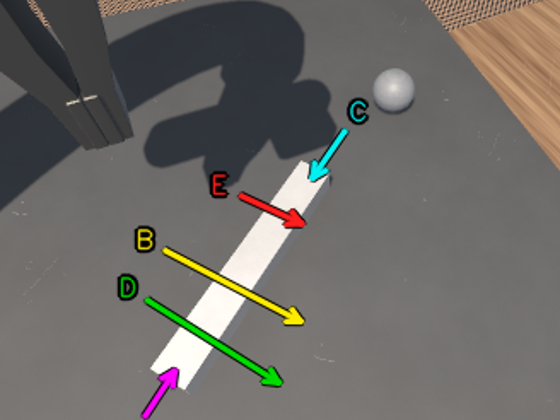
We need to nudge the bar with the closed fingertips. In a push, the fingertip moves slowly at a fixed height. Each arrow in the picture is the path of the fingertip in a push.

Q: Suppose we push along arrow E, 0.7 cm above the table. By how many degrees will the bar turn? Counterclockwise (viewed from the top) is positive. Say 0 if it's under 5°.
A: -24
